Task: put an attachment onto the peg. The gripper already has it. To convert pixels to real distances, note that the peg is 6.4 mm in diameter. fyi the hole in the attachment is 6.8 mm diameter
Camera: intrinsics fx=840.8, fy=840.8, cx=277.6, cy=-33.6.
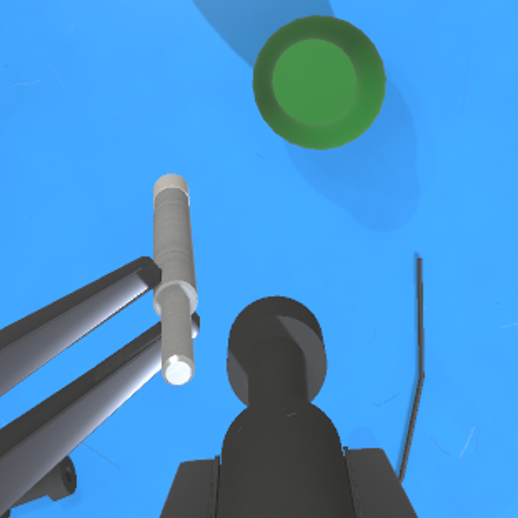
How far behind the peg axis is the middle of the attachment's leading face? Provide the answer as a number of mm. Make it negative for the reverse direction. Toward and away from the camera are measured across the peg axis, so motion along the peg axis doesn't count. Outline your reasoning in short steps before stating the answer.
Leading end at (275, 342), peg at (178, 373)
Gap along the axis ≈ 3.4 mm
Pushed straight on, it lands at (273, 332)
Its miss has a component of 22.2 px toward the viewer
Scale that way ≈ 4.75 px/mm
Offset = 22.2 / 4.75 = 4.7 mm
Answer: -4.7
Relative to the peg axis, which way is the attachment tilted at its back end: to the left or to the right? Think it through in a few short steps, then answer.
Leading end at (275, 342)
30 mm back along its center line: (280, 431)
If it were straight, that would be at (302, 455)
The difference has a component of 18.9 px to the left
At about 6.49 px/mm, that's 18.9 / 6.49 = 2.9 mm
Its back end leans asin(2.9 / 30) = 6° that way, so its leading end points to the right
Answer: Left
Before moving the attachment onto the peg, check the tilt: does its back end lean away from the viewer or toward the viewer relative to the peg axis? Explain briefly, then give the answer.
If it were straight, the attachment would be seen about 33° from end-on
It's seen about 25° from end-on
Its back end leans 33 - 25 = 8° toward the viewer, so its leading end points away from the viewer
Answer: Toward
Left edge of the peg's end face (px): (165, 375)
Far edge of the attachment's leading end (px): (281, 389)
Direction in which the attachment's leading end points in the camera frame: [-0.03, -0.01, 1.00]
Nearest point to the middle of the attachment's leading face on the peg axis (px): (178, 384)
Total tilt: 10 degrees
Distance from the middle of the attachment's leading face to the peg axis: 19.6 mm
